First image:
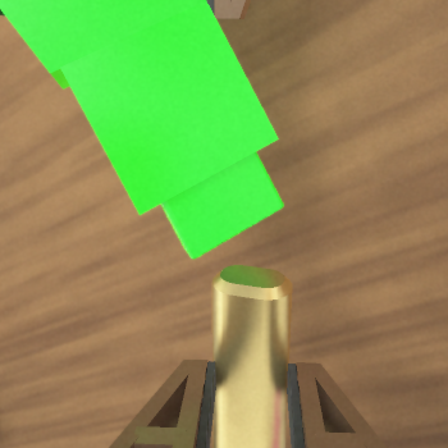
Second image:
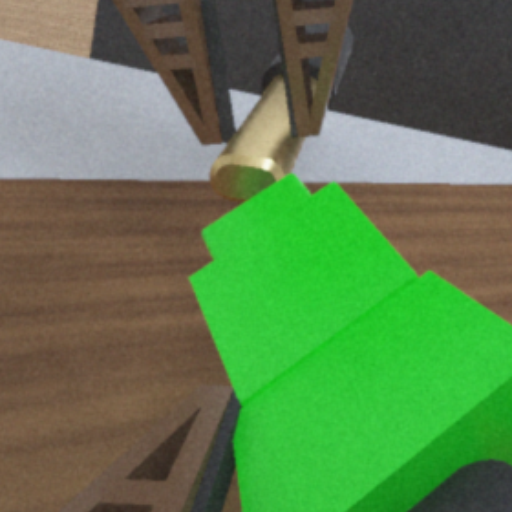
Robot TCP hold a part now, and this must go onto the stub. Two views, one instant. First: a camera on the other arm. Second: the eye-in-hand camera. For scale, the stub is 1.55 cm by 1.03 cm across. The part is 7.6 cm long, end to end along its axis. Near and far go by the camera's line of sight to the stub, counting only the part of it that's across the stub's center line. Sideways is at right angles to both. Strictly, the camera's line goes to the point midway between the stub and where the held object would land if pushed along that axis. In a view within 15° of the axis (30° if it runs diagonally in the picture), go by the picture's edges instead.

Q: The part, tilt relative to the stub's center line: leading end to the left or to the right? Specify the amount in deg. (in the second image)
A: left, 29°
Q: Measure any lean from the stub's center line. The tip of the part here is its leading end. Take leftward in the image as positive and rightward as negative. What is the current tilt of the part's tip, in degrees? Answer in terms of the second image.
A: 29°
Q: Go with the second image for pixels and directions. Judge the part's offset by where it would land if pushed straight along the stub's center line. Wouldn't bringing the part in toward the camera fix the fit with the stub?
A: Yes
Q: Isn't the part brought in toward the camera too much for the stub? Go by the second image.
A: No
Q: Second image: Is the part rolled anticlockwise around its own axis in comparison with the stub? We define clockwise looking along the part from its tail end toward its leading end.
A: yes
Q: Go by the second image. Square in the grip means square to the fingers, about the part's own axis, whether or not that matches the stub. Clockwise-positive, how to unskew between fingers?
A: +23°
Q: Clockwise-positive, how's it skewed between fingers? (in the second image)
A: -23°
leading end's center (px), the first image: x=232, y=228
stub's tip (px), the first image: x=252, y=276
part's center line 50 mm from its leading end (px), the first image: x=114, y=6
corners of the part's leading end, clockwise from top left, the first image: x=184, y=248, x=265, y=201, x=286, y=206, x=192, y=260
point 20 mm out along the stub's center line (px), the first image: x=254, y=176
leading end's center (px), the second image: x=264, y=227
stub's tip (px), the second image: x=245, y=182
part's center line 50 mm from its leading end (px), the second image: x=383, y=417
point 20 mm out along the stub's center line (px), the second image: x=219, y=229
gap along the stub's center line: 6.7 mm
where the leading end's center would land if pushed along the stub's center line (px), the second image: x=270, y=211
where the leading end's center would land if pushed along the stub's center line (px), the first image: x=232, y=258
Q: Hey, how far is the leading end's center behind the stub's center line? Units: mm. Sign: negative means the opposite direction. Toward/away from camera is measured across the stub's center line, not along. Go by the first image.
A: 6.9
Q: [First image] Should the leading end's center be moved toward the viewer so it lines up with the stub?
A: yes
